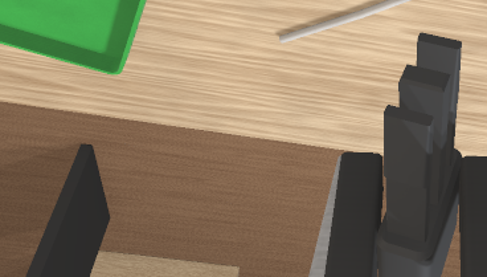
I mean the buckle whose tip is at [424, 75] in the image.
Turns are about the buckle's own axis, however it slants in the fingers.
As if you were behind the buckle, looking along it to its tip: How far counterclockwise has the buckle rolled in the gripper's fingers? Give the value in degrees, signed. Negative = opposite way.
16
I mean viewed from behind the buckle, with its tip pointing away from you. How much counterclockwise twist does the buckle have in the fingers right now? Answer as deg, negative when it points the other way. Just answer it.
16
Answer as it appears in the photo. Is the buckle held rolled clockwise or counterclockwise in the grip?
Clockwise
